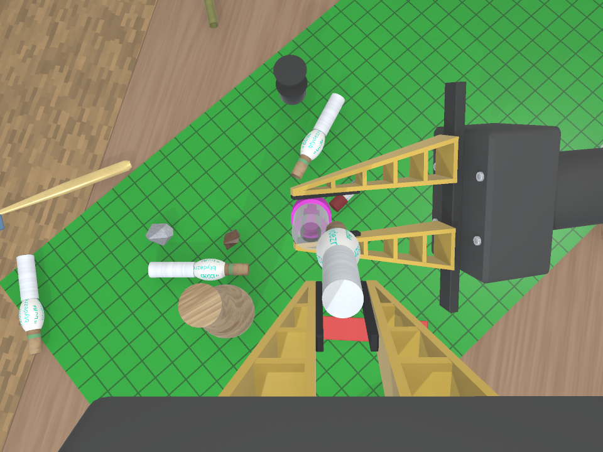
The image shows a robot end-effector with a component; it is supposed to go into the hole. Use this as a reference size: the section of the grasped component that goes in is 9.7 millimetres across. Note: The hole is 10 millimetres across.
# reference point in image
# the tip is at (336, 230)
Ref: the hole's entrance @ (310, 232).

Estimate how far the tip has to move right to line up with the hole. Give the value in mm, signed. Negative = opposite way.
-11.9
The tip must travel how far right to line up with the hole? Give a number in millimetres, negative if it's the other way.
-11.9
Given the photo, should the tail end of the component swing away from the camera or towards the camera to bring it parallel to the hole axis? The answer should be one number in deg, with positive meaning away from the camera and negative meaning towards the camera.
3
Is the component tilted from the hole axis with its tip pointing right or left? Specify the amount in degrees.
right, 1 deg
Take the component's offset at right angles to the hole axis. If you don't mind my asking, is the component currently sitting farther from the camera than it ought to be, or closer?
closer
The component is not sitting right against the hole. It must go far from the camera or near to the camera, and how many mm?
Far from the camera, by 1.0 mm.
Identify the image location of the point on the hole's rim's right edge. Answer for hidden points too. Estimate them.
(321, 231)
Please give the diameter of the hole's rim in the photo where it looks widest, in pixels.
21 px
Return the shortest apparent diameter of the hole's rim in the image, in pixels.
20 px
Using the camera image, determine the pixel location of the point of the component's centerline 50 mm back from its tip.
(339, 266)
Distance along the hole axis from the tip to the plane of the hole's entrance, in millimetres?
2.3 mm
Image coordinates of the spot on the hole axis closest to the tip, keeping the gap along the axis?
(310, 233)
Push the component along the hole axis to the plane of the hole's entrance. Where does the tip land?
(335, 229)
